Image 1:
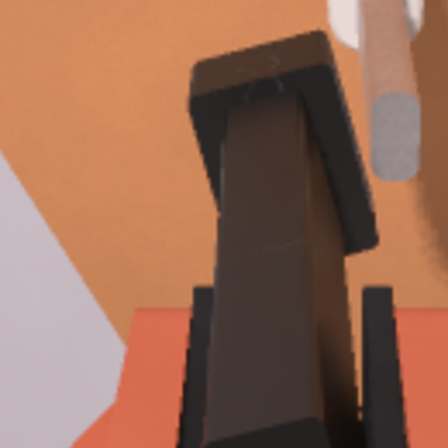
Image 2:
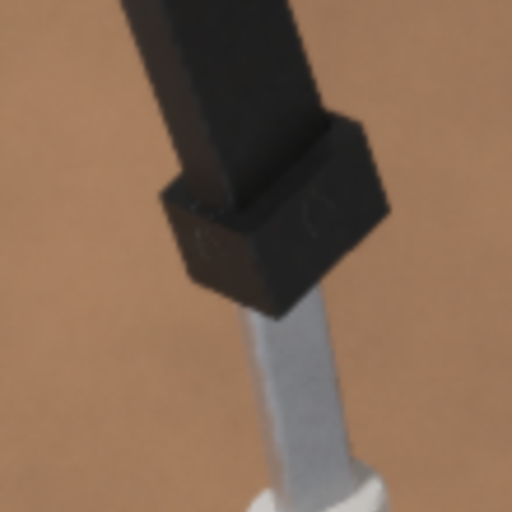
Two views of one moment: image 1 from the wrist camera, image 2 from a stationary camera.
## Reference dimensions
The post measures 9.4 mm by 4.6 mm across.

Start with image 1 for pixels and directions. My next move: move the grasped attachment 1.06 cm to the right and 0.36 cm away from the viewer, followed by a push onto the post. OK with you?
Not yet. Tilt the grasped attachment's back end 8 degrees away from the viewer, pivoting on its leading end. Turn it 15 degrees clockwise, as seen from its back end. Then make that move, and slide it straight on.
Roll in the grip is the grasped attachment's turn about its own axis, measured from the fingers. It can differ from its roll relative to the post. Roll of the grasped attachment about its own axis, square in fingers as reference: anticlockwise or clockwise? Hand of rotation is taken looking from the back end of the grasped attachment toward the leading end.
Anticlockwise
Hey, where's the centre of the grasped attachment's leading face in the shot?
(282, 133)
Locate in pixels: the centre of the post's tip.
(395, 137)
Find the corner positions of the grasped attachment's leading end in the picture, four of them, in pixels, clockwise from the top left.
(189, 62), (326, 26), (374, 202), (240, 237)
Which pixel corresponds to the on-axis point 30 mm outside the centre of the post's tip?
(416, 297)
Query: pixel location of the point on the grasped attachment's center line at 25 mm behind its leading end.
(285, 228)
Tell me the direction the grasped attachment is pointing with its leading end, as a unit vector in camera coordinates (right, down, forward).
[-0.01, -0.21, 0.98]
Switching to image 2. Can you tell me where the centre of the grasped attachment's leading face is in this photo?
(291, 246)
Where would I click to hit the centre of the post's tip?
(265, 222)
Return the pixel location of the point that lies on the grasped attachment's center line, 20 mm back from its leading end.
(238, 94)
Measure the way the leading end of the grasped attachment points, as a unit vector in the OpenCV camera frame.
[0.28, 0.82, 0.50]
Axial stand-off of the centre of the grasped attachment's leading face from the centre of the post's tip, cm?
0.48 cm
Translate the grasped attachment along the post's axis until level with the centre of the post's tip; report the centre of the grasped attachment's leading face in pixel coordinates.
(297, 284)
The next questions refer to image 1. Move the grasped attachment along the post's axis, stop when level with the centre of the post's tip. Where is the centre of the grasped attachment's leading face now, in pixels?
(282, 111)
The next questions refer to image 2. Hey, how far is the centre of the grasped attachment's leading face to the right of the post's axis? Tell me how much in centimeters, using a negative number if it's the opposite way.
0.21
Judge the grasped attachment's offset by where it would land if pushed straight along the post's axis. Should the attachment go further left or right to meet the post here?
left
